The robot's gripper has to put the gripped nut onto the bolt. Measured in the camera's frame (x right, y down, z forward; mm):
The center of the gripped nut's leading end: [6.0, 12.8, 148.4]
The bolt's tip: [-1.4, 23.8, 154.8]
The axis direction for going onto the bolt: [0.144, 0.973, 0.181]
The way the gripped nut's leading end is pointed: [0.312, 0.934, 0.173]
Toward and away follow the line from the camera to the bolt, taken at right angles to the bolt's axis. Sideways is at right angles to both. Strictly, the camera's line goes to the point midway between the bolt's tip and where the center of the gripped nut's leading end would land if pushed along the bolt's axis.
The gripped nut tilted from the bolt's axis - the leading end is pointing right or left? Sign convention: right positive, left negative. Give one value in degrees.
9.9

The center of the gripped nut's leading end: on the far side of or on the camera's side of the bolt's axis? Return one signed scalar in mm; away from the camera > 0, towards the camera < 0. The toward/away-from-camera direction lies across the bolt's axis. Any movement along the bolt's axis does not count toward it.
-4.6

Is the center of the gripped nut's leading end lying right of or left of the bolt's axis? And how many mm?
Right, 8.9 mm
